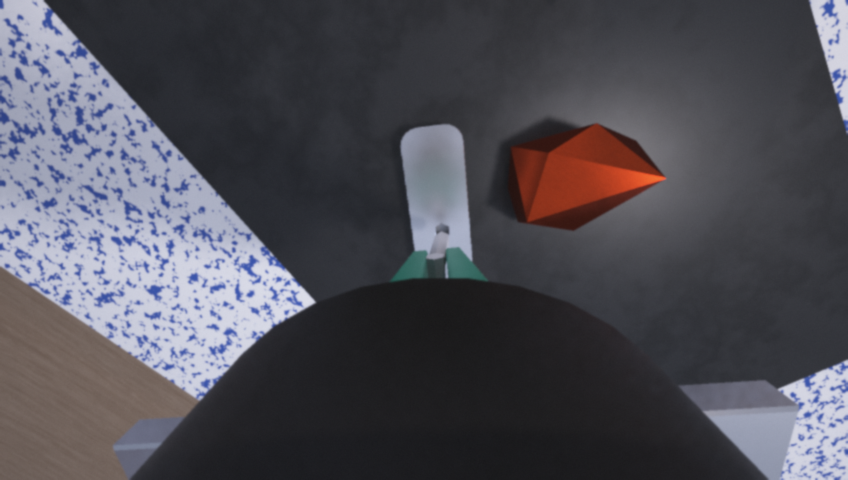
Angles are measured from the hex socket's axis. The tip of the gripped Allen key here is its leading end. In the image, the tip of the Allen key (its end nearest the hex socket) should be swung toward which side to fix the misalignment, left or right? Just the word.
left
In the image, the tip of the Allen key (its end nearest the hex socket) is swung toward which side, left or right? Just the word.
right
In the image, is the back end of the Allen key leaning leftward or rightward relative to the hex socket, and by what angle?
Leftward, 5°
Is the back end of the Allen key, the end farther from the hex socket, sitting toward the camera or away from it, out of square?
Toward the camera
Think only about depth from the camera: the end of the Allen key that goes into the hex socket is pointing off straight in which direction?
Away from the camera
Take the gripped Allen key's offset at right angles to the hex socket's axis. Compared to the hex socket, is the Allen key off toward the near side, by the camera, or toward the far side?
Toward the near side, 2.9 mm.
